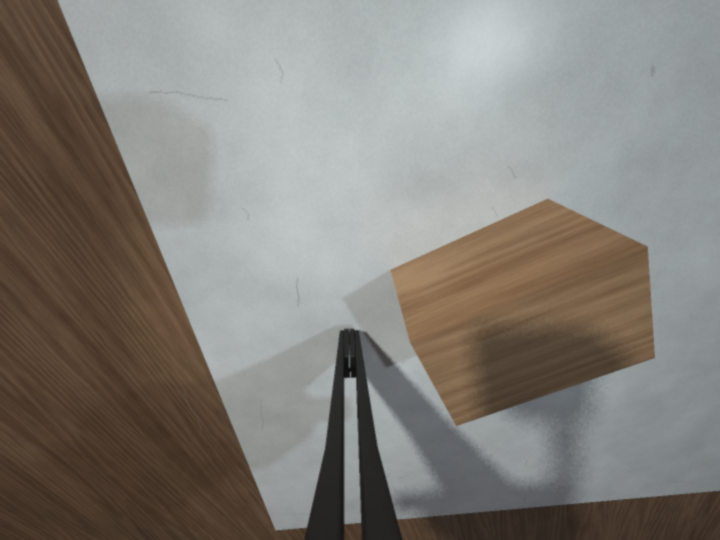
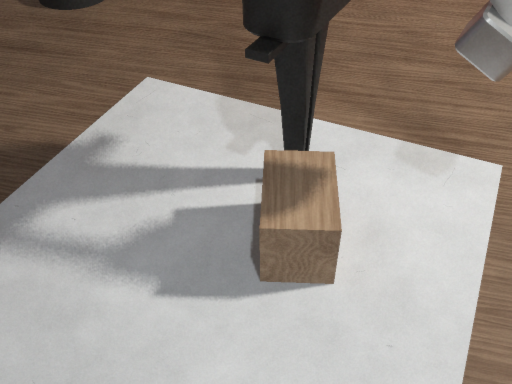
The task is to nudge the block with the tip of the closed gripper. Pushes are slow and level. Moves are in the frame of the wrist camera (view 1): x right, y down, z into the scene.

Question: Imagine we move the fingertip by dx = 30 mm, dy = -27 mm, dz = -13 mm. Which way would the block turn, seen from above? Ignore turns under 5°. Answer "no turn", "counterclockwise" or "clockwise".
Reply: clockwise

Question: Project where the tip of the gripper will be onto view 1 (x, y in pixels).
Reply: (412, 286)

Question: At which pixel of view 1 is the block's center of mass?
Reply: (503, 307)
